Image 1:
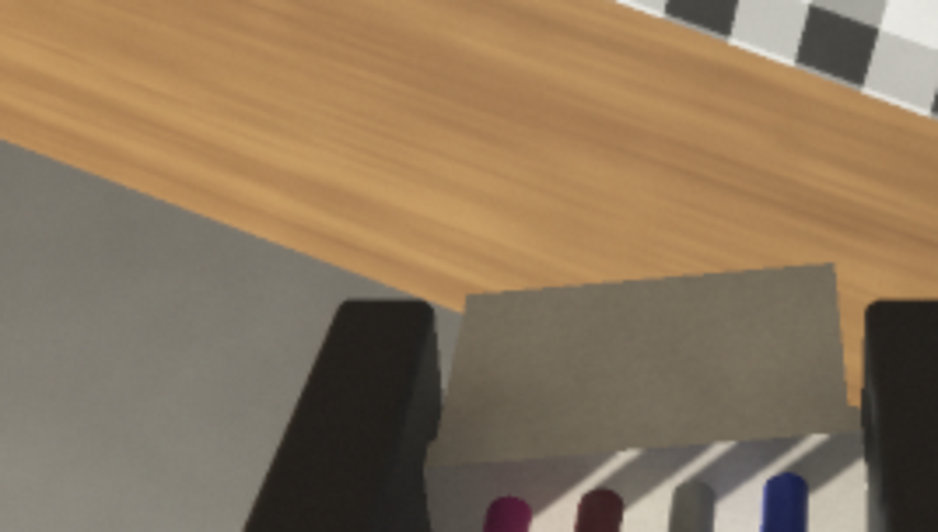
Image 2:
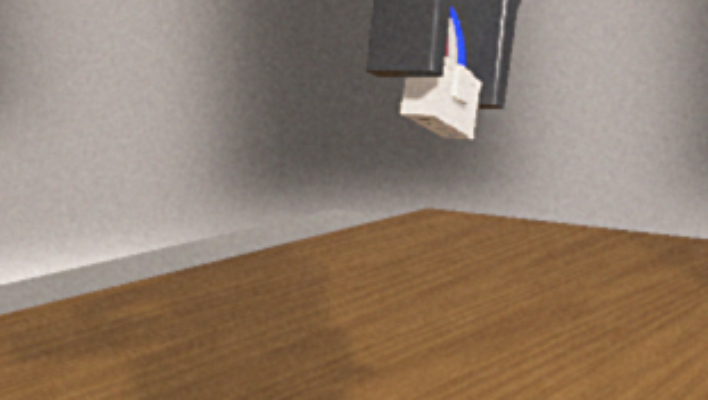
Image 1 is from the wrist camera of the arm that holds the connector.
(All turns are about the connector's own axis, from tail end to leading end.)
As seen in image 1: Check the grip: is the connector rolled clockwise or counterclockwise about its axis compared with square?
Counterclockwise
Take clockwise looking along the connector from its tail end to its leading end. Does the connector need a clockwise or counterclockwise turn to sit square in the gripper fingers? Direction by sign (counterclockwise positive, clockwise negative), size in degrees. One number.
-6
